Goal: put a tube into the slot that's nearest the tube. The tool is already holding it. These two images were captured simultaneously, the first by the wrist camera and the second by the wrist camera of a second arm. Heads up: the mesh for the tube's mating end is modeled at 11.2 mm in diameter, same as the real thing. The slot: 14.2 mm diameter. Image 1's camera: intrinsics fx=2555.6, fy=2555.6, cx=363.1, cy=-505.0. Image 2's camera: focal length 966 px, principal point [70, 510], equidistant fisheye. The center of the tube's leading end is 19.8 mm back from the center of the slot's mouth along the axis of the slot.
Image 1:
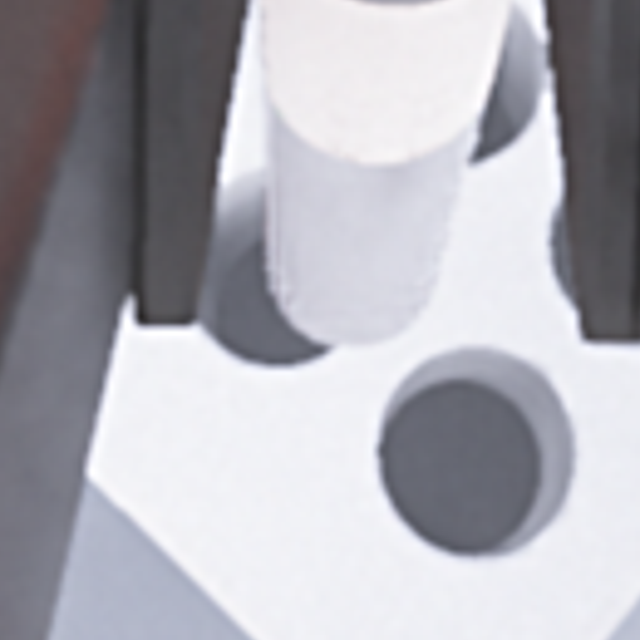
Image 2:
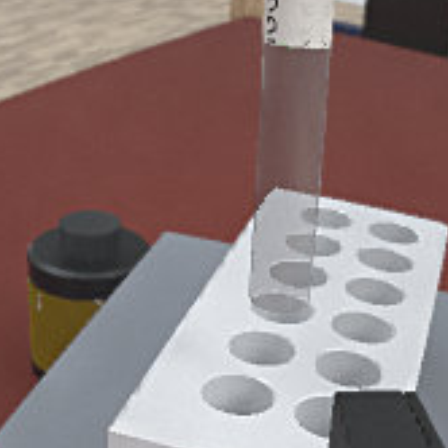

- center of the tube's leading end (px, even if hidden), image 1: [353, 261]
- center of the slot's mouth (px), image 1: [279, 264]
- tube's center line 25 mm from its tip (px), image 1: [364, 163]
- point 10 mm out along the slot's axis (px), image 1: [274, 250]
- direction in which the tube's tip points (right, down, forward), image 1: [-0.03, 0.48, 0.88]
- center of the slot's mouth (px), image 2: [238, 392]
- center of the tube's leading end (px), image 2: [278, 303]
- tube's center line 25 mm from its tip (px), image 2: [289, 171]
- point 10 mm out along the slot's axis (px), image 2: [242, 348]
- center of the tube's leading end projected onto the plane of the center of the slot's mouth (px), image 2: [267, 392]
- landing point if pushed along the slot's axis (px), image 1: [356, 289]
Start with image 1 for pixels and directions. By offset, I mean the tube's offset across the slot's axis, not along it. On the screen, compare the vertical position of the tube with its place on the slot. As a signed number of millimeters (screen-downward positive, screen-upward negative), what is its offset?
+2 mm
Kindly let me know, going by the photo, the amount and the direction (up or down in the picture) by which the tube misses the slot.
Down, 2 mm
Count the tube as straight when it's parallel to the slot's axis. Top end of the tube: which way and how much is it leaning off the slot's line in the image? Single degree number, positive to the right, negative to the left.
1.9°
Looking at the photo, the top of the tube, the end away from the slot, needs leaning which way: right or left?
left
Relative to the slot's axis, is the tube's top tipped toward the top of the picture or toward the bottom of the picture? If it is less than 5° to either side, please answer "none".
up
